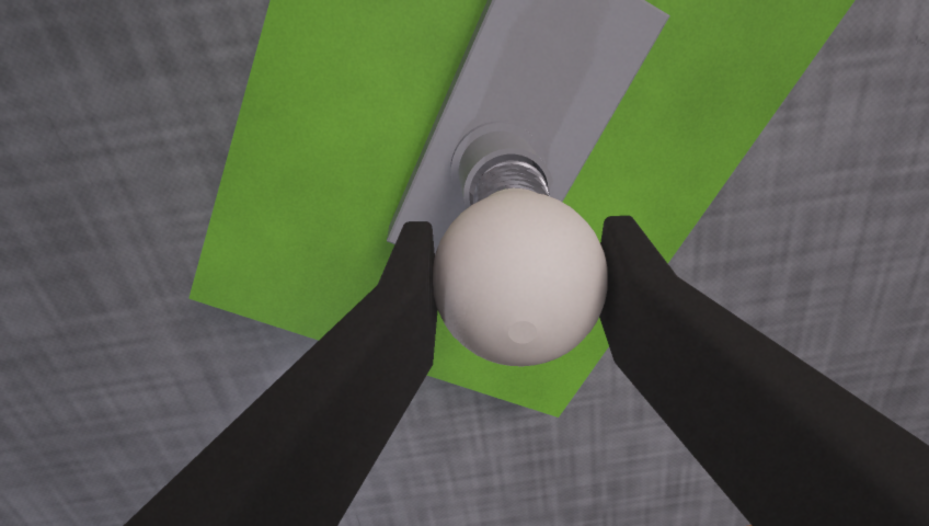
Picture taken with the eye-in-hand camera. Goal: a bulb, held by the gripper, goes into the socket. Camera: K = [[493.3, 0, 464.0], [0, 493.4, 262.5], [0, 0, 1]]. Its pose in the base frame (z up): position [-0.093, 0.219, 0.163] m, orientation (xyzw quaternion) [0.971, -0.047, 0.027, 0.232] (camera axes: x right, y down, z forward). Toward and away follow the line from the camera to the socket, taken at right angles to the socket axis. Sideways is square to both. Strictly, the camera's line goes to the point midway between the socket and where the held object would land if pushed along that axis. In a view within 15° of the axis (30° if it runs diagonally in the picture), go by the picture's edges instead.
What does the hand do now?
Swing the bulb's tail end 8° right, pivoting on its leading end. Then slide it straight in.
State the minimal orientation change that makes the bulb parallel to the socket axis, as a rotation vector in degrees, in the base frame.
[-3, 7, 0]
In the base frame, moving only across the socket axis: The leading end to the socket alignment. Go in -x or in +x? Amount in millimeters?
-x, 0.4 mm
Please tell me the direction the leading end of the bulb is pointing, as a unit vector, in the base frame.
[0.13, 0.06, -0.99]
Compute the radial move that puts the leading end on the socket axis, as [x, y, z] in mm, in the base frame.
[-0.4, -0.1, 0.0]
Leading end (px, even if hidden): [511, 194]
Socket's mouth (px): [508, 193]
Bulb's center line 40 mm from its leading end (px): [519, 294]
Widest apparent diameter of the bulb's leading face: 68 px
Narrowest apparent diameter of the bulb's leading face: 63 px
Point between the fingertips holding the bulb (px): [516, 263]
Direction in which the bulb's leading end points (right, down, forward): [0.05, -0.51, 0.86]
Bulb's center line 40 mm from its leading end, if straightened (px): [552, 279]
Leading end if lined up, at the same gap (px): [509, 195]
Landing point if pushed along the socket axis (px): [510, 192]
